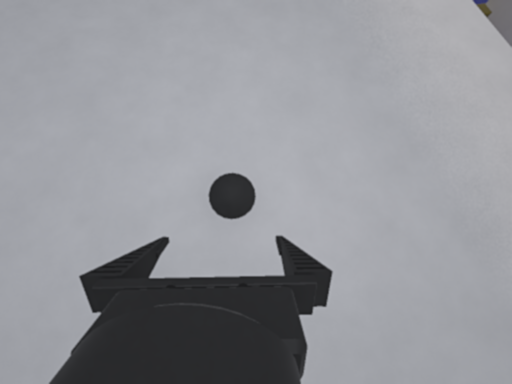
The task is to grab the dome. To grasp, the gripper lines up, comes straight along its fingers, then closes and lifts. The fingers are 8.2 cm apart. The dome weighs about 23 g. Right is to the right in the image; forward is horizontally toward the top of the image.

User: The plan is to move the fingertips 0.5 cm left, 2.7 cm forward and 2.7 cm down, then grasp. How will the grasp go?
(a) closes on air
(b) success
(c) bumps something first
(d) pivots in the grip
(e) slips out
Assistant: a
